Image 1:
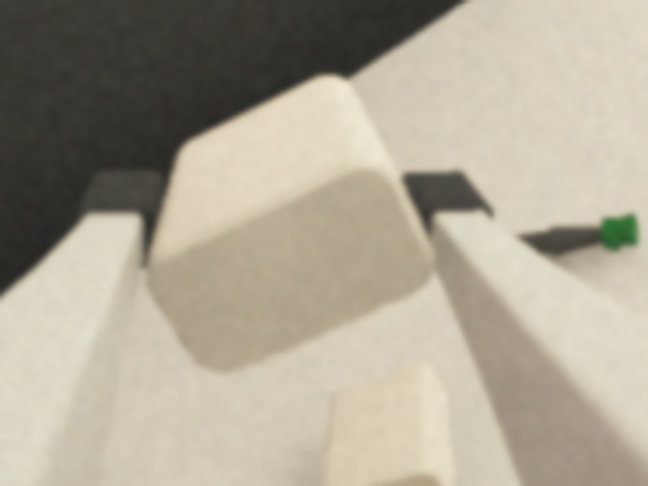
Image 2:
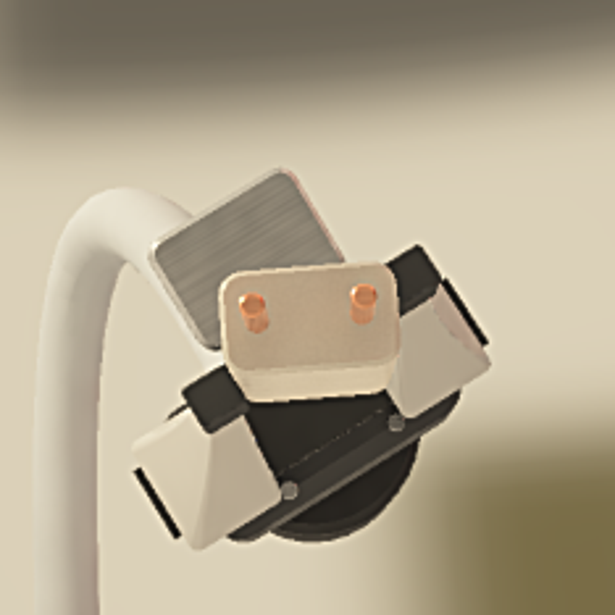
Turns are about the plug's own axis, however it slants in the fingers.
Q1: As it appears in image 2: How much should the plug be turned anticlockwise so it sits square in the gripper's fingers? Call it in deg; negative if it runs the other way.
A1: +28

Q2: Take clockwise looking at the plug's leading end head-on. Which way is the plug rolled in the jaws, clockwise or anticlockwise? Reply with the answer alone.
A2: Clockwise

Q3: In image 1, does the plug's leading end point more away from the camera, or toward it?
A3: Away
